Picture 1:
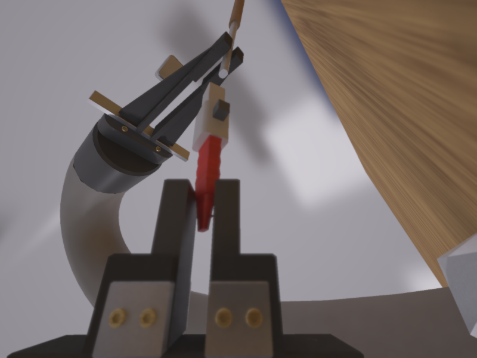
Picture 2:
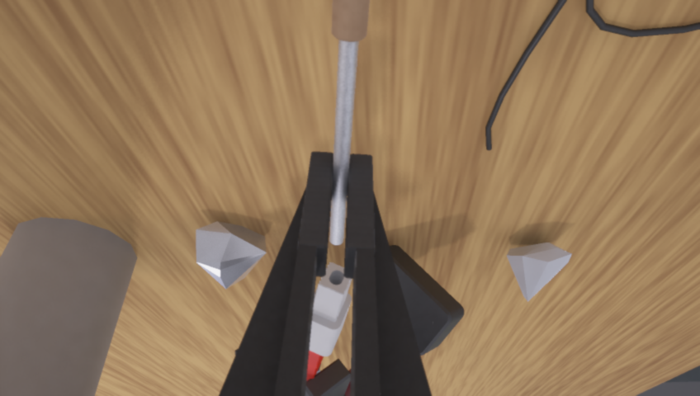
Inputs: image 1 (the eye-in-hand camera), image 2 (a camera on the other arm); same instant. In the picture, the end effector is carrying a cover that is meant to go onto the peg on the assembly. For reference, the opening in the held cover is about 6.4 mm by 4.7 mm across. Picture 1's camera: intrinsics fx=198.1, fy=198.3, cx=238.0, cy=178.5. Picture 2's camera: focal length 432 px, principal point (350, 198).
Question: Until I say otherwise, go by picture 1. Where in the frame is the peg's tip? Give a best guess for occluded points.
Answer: (223, 73)

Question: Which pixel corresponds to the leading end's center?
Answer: (213, 92)

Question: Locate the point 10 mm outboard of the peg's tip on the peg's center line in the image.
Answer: (221, 83)

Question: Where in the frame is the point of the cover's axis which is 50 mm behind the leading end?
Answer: (207, 169)

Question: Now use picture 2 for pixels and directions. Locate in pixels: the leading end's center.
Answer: (336, 277)

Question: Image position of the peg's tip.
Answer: (336, 238)

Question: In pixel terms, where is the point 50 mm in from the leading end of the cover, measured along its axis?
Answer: (316, 349)

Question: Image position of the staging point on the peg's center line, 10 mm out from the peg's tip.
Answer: (335, 258)

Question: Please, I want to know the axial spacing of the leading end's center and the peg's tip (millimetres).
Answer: 15.5 mm

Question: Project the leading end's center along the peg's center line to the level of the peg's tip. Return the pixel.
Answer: (338, 247)

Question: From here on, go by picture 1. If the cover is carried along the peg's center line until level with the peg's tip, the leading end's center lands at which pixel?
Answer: (217, 76)

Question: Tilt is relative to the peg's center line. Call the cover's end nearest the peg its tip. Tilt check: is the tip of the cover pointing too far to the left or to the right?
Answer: left

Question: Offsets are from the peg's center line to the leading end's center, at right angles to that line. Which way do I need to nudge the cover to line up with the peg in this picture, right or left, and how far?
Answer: Right, 2.8 mm

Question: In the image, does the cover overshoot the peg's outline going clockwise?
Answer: No.

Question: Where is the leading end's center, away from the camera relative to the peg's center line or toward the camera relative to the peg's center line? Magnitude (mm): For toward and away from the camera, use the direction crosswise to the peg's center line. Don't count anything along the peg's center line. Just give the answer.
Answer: Away, 3.0 mm

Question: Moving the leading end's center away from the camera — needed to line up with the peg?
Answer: No

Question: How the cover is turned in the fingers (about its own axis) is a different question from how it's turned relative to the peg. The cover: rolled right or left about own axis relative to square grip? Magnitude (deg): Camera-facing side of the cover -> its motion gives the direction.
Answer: Right, 29.4°

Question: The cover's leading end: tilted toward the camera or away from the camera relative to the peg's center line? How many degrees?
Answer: Toward, 3.7°

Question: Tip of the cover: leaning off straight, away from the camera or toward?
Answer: Toward

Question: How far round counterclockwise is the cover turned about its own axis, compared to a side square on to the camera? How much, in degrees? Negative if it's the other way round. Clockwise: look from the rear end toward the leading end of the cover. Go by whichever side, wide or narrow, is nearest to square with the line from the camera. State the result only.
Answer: -19.7

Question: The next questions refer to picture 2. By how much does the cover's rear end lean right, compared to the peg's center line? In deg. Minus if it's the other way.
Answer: -7.4

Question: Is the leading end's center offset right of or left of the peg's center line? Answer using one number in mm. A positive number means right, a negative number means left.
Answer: +0.8

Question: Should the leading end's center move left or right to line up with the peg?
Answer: Left
